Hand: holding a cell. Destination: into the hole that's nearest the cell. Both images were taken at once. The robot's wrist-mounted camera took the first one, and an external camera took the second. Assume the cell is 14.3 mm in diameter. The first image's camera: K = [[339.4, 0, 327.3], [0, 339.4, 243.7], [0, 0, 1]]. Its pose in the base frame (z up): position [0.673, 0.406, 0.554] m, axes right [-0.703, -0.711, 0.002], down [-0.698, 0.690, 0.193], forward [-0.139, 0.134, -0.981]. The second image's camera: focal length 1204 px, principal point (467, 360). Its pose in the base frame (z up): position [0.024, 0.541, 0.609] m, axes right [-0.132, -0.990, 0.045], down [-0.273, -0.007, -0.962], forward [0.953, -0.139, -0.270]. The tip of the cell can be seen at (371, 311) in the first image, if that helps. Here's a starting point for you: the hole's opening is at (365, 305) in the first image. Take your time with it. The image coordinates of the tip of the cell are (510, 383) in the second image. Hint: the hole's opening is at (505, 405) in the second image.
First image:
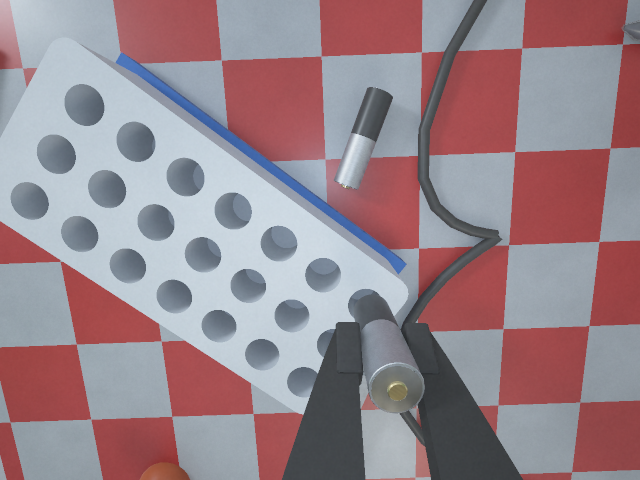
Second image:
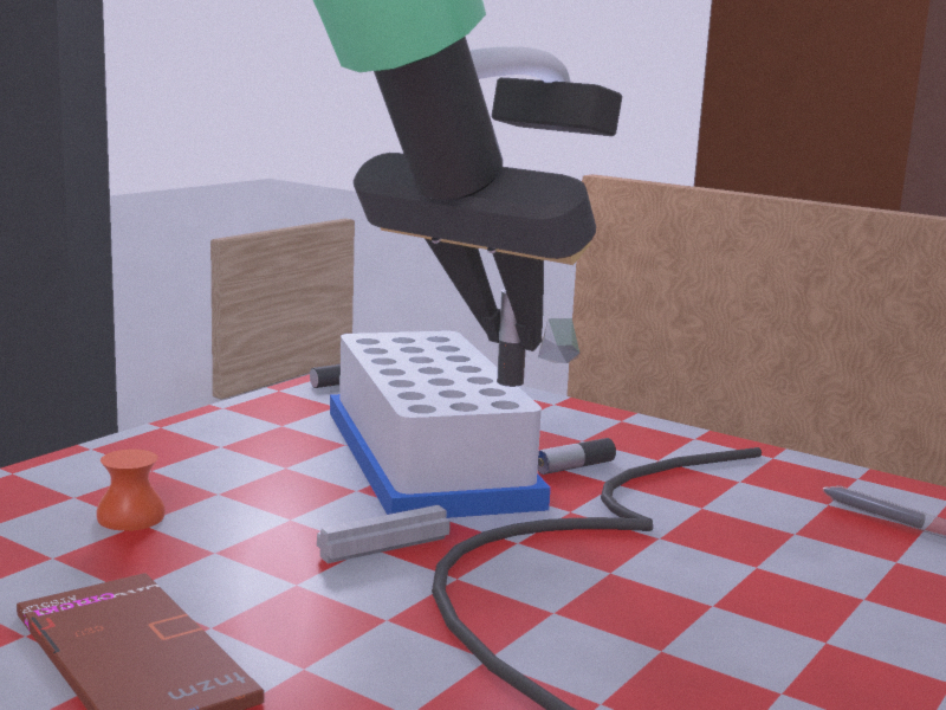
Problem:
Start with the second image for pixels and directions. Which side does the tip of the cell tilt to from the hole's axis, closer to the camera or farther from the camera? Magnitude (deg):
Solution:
0°
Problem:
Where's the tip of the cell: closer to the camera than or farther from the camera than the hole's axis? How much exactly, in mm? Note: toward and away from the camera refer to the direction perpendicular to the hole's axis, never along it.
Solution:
1 mm farther
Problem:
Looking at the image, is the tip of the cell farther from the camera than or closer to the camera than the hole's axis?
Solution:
farther
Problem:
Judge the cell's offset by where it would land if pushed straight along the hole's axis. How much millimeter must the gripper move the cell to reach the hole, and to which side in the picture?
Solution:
2 mm to the left
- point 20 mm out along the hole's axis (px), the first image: (371, 325)
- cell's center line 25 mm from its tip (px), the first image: (381, 341)
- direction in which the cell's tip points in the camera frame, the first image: [0.00, -0.20, 0.98]
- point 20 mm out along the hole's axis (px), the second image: (507, 368)
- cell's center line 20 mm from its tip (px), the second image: (512, 346)
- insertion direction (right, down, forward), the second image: [-0.05, 0.96, 0.27]
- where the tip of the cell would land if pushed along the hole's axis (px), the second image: (509, 404)
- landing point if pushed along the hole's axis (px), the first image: (367, 300)
